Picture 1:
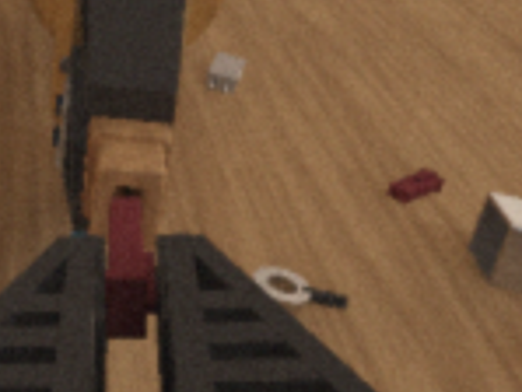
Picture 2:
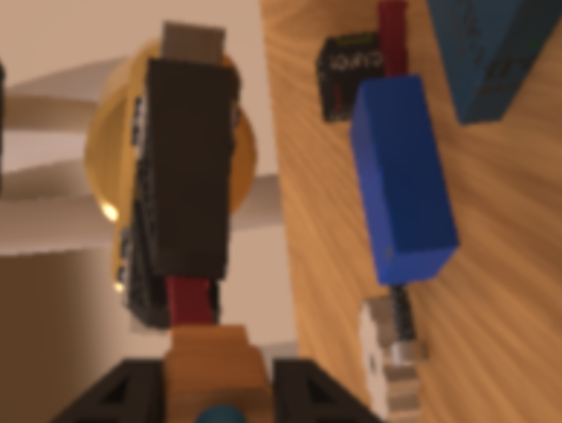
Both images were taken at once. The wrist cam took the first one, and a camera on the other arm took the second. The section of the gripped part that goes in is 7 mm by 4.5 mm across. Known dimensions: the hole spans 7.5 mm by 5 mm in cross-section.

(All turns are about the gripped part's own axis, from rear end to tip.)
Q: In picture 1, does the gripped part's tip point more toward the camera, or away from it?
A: away
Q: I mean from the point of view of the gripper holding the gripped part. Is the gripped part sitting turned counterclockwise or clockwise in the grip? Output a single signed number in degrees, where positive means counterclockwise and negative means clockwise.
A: 0
